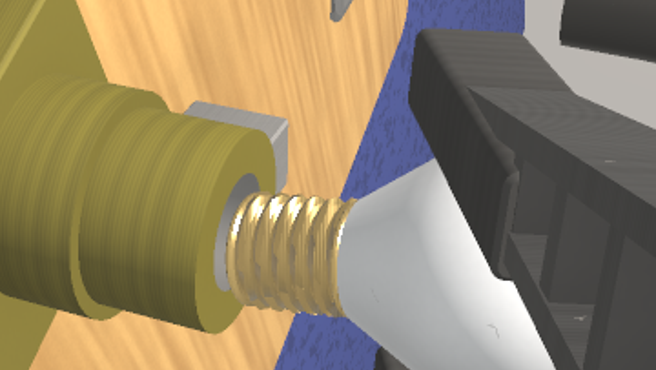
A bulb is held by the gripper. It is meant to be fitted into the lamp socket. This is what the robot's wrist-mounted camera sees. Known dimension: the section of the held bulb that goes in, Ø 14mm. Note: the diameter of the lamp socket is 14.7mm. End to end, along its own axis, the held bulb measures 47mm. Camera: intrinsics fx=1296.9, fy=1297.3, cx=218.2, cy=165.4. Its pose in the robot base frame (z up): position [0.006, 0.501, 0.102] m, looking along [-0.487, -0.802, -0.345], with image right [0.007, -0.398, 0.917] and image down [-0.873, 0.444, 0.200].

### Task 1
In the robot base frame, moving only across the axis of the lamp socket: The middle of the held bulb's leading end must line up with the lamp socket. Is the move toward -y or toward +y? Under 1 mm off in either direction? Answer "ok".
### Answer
-y
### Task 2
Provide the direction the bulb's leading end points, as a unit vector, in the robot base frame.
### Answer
[-0.19, -0.05, -0.98]
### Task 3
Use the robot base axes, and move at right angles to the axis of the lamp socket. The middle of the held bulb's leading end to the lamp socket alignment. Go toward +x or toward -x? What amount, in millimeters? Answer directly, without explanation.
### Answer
-x, 0.5 mm
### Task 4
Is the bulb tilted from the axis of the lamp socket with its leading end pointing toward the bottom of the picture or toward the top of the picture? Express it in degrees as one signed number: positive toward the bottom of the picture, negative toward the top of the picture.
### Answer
+7
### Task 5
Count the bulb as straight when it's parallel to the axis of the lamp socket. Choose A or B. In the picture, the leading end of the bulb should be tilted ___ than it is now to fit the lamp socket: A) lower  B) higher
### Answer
B
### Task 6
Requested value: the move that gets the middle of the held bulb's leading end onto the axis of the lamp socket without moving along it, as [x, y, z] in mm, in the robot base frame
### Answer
[-0.5, -3.6, 0.0]
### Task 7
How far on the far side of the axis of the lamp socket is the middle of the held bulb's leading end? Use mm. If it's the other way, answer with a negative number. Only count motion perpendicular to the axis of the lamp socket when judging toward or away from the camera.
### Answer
-3.2
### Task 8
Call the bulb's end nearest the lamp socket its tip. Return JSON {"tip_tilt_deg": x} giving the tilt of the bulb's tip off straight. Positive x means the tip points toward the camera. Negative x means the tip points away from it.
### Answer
{"tip_tilt_deg": -9}
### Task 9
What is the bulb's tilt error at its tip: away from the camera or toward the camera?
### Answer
The tip is off by 9° away from the camera.
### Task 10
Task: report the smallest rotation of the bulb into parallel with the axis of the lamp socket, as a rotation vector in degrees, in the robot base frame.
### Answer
[3, -11, 0]
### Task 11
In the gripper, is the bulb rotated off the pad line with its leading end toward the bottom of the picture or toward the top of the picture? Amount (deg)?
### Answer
Down, 10 degrees
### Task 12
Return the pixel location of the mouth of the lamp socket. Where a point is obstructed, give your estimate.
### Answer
(238, 232)
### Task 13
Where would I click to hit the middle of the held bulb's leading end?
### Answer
(250, 248)
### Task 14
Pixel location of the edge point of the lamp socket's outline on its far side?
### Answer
(256, 236)
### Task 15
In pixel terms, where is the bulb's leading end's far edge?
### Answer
(274, 253)
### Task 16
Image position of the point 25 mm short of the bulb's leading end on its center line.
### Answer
(455, 268)
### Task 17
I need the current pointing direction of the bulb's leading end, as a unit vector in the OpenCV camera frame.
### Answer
[-0.88, -0.06, 0.47]
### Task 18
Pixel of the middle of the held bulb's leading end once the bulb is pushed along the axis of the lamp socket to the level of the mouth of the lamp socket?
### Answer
(226, 243)
